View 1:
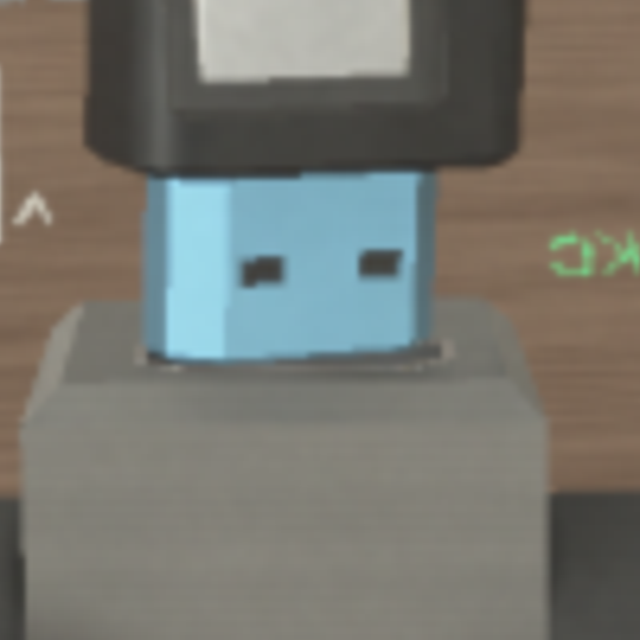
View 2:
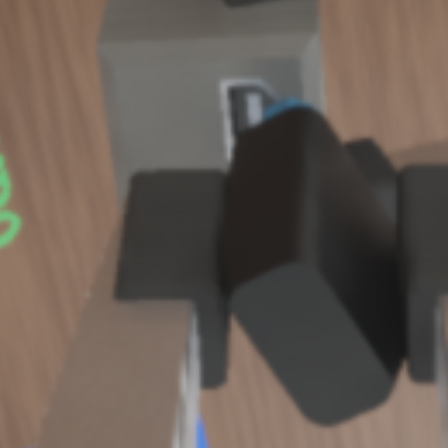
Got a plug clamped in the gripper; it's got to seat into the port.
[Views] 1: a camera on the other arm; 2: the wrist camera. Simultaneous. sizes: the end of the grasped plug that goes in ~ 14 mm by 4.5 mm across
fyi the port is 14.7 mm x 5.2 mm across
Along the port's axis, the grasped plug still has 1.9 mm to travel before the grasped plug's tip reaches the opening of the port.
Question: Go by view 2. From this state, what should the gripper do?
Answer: Swing the plug's tail end 2° away from the camera, pivoting on its tip. Twist it 26° clockwise, as seen from its tail end. Shift the plug 6.4 mm left and 0.7 mm away from the camera. Then slide it straight in.
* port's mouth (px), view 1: [294, 356]
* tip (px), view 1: [296, 348]
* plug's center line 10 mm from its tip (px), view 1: [303, 138]
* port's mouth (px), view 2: [257, 145]
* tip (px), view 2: [318, 150]
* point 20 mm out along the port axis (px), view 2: [250, 253]
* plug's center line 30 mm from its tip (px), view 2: [313, 313]
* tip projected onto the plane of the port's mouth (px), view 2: [318, 141]
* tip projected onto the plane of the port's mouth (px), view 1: [297, 386]
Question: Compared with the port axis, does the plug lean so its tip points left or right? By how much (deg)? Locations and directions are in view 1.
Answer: left, 2°
